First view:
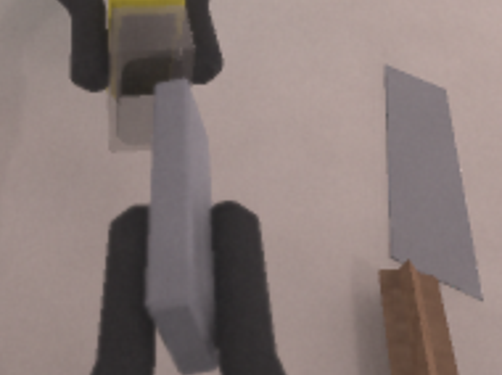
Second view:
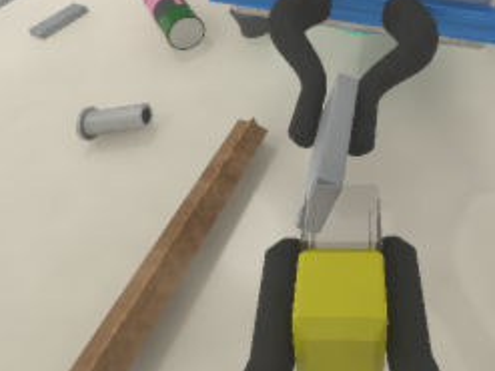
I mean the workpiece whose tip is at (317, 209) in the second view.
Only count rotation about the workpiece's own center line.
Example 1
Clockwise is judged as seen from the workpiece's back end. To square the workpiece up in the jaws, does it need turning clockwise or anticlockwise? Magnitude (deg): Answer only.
clockwise, 13 degrees

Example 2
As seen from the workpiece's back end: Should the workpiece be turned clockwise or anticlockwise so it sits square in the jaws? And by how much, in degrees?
clockwise, 13 degrees

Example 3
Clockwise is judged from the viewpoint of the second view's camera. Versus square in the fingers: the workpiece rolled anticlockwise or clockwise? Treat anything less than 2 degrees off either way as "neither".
clockwise

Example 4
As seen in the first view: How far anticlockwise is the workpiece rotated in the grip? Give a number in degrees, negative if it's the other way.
13
